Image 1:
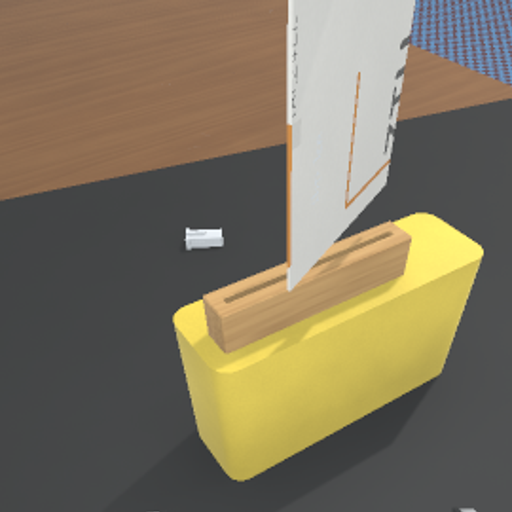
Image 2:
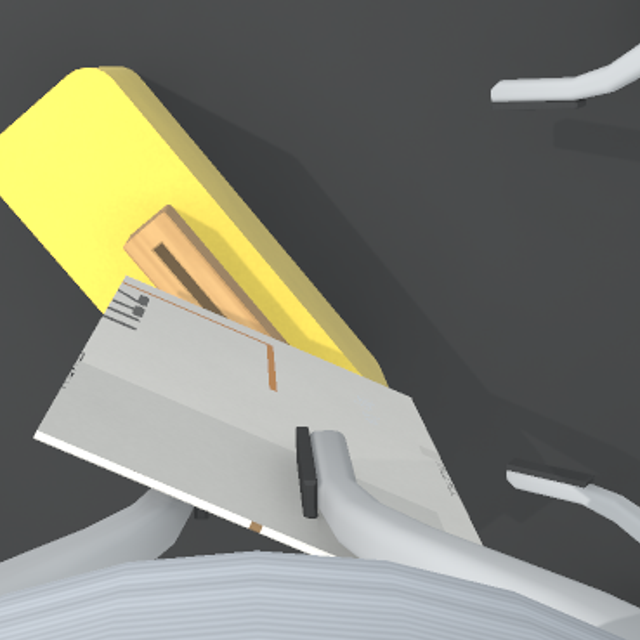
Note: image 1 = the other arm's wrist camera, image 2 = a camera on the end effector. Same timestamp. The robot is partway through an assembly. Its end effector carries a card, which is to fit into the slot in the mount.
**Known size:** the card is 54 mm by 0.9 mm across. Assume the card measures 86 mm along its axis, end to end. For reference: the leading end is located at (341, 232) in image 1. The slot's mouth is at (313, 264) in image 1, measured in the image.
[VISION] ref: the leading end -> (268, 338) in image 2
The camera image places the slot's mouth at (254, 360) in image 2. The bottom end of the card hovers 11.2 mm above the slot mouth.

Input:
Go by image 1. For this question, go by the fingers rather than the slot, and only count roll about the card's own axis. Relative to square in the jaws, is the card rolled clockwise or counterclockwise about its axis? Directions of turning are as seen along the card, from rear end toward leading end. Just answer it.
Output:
Clockwise
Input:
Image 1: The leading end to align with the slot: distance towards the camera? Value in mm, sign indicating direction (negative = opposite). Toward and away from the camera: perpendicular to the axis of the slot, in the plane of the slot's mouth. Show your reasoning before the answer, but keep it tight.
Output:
Image 1: leading end at (341, 232), slot at (313, 264)
Image 2: leading end at (268, 338), slot at (254, 360)
Let g be the gap along the axis, d the offset away from image 1's camera, and s the offset to the right in image 1
s ≈ 6.8 mm
In image 1 it looks 7.8 mm out along the axis: 0.83 g + 0.56 d - 0.02 s = 7.8
In image 2 it looks 2.5 mm across the axis (right is positive): -1.0 d + 0.01 s = 2.5
Solving: g = 11.2 mm, d = -2.4 mm
Final answer: -2.4
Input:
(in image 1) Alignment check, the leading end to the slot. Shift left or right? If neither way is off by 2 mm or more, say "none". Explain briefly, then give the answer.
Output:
Leading end at (341, 232), slot at (313, 264)
Gap along the axis ≈ 11.2 mm
Pushed straight in, it lands at (337, 270)
Its miss has a component of 25.0 px right
Scale that way ≈ 3.7 px/mm
Offset = 25.0 / 3.7 = 6.8 mm
Final answer: Left
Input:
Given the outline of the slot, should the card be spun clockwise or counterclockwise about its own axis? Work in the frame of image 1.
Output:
Clockwise
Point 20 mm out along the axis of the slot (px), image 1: (316, 190)
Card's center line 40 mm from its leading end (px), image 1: (361, 31)
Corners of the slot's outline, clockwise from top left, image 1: (224, 297), (387, 231), (392, 234), (228, 302)
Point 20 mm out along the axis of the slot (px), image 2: (255, 390)
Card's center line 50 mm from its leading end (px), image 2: (274, 428)
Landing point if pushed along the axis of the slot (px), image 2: (267, 324)
